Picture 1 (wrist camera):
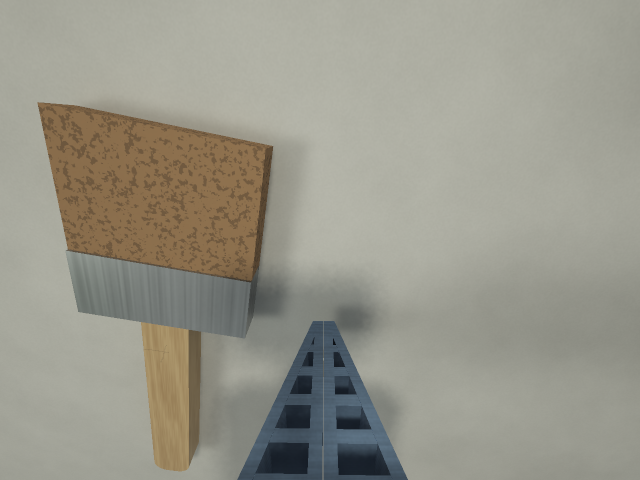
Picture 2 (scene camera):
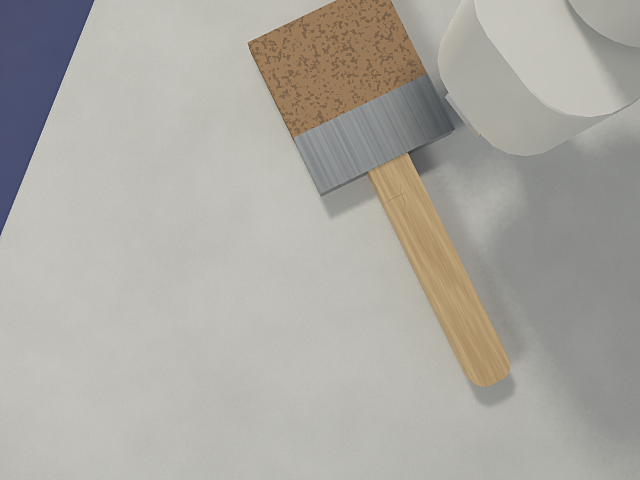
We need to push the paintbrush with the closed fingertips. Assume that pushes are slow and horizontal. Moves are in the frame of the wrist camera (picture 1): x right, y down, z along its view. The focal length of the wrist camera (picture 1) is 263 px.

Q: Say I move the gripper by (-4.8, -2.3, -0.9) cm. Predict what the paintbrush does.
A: It slides, and turns counterclockwise by about 15° (seen from above).

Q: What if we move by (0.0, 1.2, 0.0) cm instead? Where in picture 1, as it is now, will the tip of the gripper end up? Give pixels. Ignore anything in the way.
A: (323, 364)

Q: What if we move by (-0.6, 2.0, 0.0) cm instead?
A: (309, 383)
